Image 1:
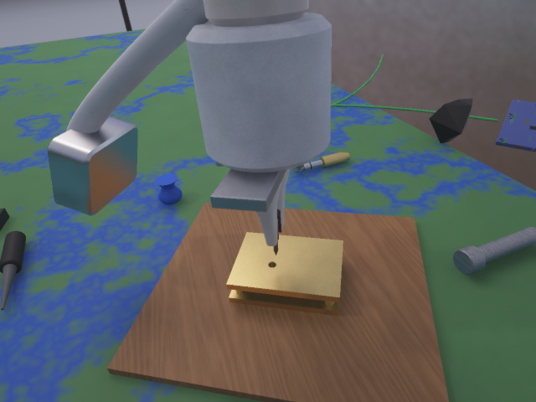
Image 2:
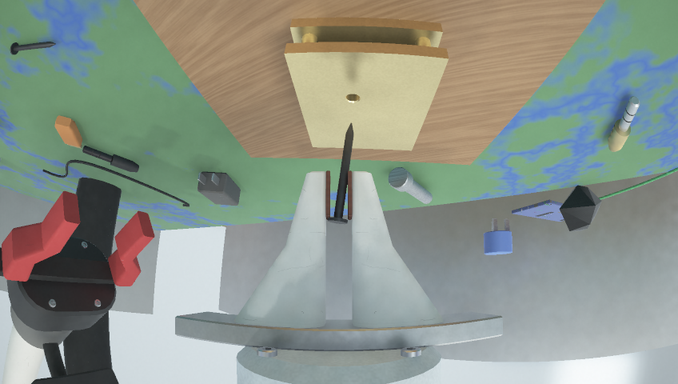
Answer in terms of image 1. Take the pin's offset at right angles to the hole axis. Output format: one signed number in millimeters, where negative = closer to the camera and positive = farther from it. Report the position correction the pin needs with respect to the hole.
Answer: 0.8
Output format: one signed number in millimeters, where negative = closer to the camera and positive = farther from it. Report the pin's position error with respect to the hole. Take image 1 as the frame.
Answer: -0.8
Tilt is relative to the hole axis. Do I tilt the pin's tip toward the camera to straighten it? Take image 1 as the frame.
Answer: Yes.
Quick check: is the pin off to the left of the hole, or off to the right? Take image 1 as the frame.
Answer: It's off to the right.
